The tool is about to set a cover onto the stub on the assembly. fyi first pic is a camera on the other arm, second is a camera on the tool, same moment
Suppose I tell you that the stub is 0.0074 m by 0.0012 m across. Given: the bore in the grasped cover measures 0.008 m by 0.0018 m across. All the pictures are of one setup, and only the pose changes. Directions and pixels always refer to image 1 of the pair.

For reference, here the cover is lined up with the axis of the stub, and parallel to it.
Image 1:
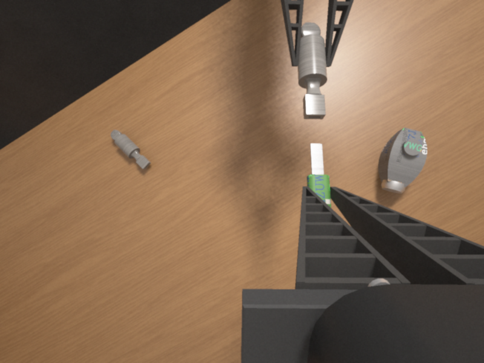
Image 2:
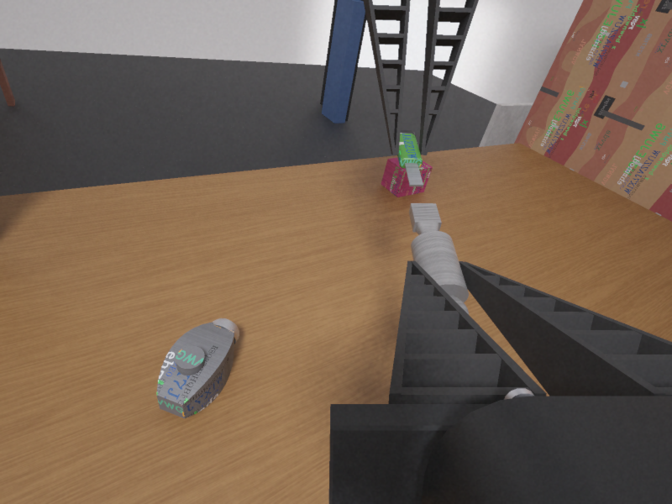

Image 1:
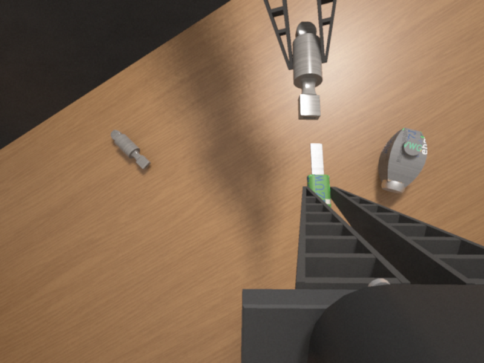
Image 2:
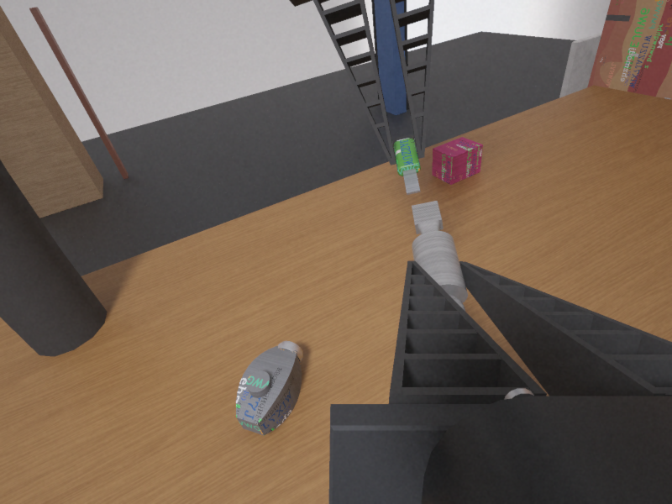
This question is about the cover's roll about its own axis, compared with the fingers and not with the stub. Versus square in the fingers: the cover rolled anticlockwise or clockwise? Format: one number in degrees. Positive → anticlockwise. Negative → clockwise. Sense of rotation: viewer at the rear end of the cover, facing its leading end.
18.1
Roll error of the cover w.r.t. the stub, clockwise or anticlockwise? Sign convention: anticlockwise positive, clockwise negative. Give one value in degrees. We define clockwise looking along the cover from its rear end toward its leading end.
-0.1
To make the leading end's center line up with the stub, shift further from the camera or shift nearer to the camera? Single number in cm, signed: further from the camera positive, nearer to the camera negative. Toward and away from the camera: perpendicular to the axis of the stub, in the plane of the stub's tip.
0.37
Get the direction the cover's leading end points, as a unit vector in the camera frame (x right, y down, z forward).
[-0.02, 0.97, -0.23]

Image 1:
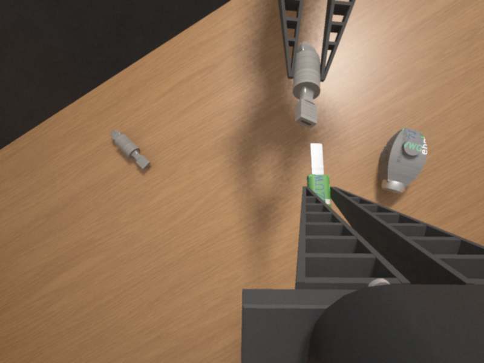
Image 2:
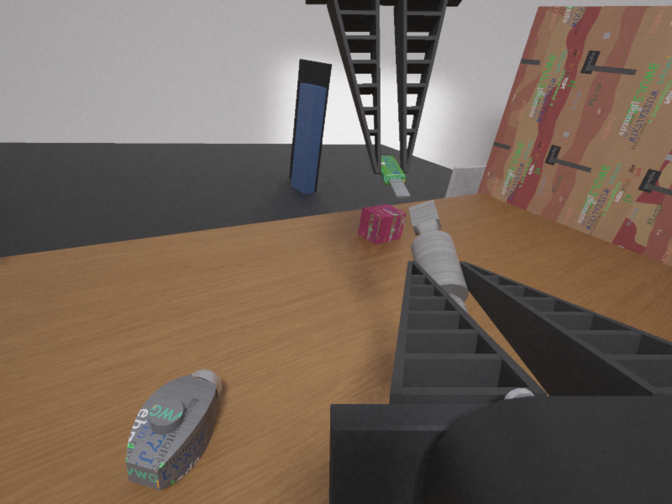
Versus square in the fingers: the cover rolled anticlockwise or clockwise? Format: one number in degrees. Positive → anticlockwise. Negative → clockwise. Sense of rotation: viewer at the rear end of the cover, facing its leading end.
24.9
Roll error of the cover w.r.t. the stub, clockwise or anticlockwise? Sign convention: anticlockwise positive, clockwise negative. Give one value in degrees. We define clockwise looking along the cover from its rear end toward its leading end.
24.9
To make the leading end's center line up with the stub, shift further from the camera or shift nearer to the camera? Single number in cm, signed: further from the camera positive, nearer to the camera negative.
0.23
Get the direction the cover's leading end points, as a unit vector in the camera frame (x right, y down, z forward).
[-0.10, 0.91, -0.41]
